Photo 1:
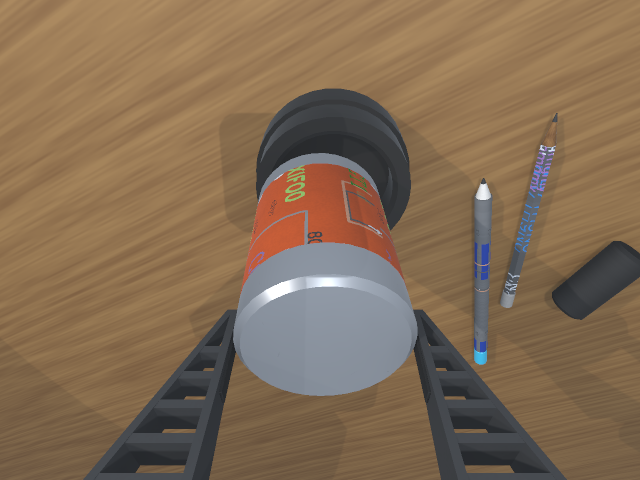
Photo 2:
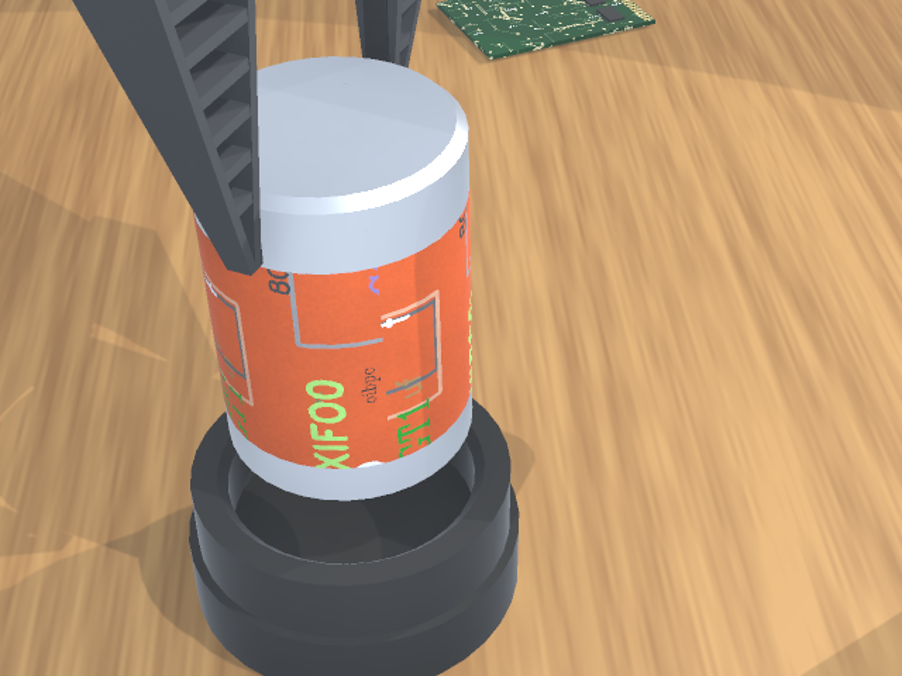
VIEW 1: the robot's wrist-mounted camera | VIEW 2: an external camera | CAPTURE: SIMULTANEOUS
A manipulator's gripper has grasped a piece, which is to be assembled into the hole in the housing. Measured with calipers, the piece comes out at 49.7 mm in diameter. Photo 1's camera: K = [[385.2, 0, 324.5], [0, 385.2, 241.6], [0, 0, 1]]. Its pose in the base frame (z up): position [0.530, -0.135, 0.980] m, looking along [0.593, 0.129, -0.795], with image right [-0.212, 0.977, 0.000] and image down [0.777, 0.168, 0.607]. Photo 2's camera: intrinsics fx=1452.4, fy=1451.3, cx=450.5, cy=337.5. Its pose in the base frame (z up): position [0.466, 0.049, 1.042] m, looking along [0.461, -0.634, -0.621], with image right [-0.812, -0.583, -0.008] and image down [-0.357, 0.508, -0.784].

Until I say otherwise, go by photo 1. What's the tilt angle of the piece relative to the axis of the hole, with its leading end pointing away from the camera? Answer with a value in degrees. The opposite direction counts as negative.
0
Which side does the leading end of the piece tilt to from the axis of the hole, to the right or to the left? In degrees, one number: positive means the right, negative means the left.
-2
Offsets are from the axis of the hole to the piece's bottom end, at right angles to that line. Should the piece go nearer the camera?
Yes
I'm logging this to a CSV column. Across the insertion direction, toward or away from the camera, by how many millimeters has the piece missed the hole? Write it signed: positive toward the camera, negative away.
-2.4
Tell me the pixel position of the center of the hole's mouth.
(333, 193)
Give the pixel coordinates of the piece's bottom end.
(319, 207)
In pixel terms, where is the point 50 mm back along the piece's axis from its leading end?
(323, 292)
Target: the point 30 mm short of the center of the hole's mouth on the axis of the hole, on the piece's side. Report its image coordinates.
(334, 235)
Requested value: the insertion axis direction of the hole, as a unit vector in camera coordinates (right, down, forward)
[0.00, -0.61, 0.79]
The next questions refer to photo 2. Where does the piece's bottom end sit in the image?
(351, 418)
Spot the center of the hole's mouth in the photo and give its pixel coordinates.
(351, 465)
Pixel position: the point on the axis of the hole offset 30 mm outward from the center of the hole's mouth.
(343, 351)
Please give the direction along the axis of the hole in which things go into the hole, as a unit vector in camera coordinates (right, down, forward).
[0.01, 0.78, 0.62]
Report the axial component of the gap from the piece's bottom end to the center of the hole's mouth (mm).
7.2 mm
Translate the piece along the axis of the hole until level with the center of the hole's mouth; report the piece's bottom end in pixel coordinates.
(353, 444)
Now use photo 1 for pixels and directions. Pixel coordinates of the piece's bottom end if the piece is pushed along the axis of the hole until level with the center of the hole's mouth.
(319, 198)
